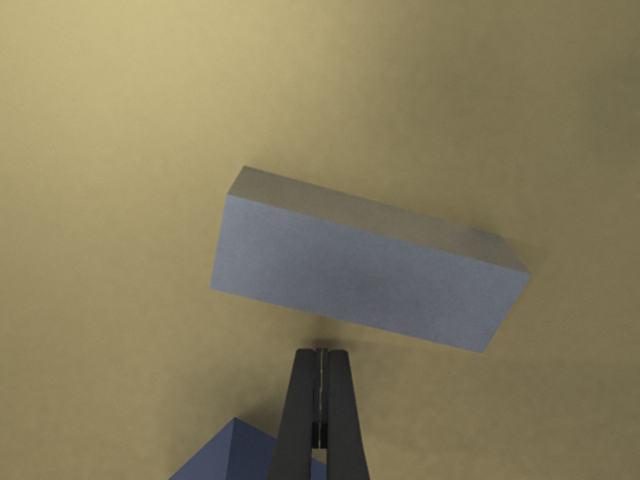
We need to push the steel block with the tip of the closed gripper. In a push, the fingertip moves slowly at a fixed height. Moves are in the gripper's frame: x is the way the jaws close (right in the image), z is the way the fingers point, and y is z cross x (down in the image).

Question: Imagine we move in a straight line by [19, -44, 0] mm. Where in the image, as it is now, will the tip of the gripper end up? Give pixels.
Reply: [389, 251]

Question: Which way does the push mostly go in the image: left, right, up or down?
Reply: up

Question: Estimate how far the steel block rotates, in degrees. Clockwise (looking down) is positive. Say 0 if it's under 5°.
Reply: -15

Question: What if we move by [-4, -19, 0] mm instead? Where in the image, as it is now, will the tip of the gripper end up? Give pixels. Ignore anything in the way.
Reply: [311, 316]
